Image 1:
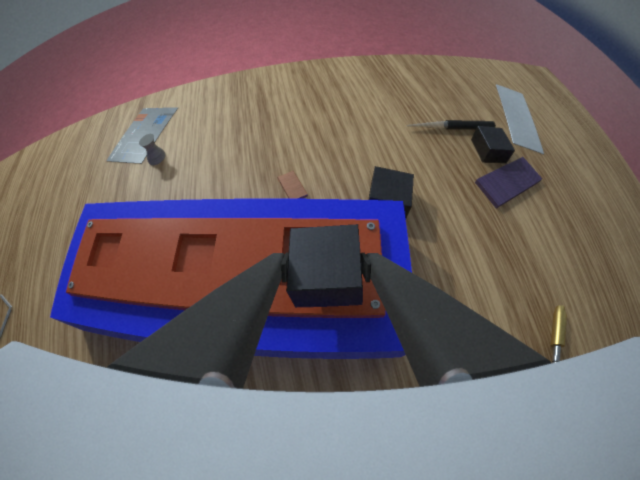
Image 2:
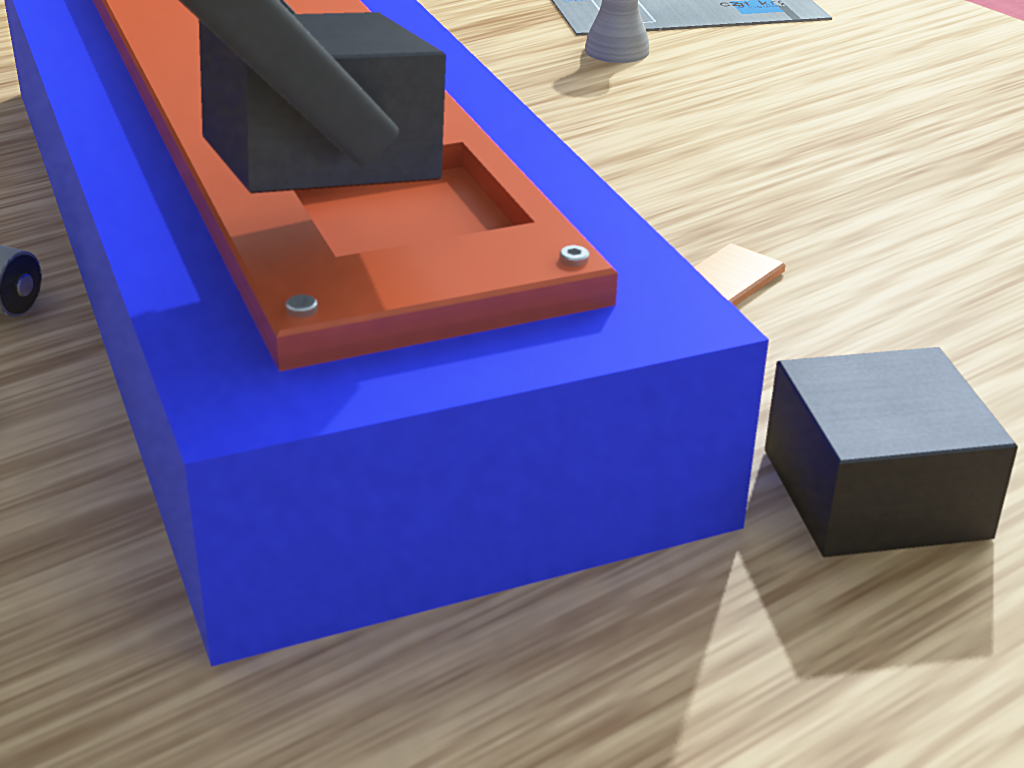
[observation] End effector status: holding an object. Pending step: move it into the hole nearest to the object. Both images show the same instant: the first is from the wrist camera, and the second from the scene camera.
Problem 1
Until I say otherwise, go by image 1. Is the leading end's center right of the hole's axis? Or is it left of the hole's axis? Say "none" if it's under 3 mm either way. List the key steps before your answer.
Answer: Leading end at (328, 276), hole at (314, 255)
Gap along the axis ≈ 13.1 mm
Pushed straight in, it lands at (327, 285)
Its miss has a component of 14.1 px right
Scale that way ≈ 1.86 px/mm
Offset = 14.1 / 1.86 = 7.6 mm
Answer: Right
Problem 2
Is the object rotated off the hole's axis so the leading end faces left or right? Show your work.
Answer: Leading end at (328, 276)
20 mm back along its center line: (324, 256)
If it were straight, that would be at (329, 260)
The difference has a component of 5.6 px left
At about 2.32 px/mm, that's 5.6 / 2.32 = 2.4 mm
Its back end leans asin(2.4 / 20) = 7° that way, so its leading end points right
Answer: Right
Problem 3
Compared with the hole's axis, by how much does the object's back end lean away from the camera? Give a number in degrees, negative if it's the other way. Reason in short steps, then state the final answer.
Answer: If it were straight, the object would be seen about 21° from end-on
It's seen about 26° from end-on
Its back end leans 26 - 21 = 5° farther from the camera, so its leading end points closer to the camera
Answer: 5
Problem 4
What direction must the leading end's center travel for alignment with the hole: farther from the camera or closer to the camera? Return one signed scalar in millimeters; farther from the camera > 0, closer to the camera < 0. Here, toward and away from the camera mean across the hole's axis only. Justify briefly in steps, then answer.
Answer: Image 1: leading end at (328, 276), hole at (314, 255)
Image 2: leading end at (318, 159), hole at (403, 195)
Let g be the gap along the axis, d the offset away from image 1's camera, and s the offset to the right in image 1
s ≈ 7.6 mm
In image 1 it looks -10.7 mm out along the axis: 0.41 g + 0.91 d - 0.05 s = -10.7
In image 2 it looks 6.1 mm out along the axis: 0.9 g + 0.14 d - 0.42 s = 6.1
Solving: g = 13.0 mm, d = -17.2 mm
Answer: 17.2
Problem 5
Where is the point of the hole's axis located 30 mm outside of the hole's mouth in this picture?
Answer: (312, 228)
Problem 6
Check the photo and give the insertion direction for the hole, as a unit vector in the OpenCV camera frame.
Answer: [0.00, 0.46, 0.89]
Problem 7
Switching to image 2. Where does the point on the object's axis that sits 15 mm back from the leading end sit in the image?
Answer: (318, 69)
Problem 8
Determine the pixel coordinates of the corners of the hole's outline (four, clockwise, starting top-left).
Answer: (280, 169), (462, 141), (535, 222), (335, 257)
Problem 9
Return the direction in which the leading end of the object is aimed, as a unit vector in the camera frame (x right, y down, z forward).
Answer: [-0.06, 0.91, 0.42]
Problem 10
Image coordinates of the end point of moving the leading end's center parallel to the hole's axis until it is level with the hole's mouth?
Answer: (322, 229)
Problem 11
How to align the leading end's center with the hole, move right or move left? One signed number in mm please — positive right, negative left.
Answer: 14.3
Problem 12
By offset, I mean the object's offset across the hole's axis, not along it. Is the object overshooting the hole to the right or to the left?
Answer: left
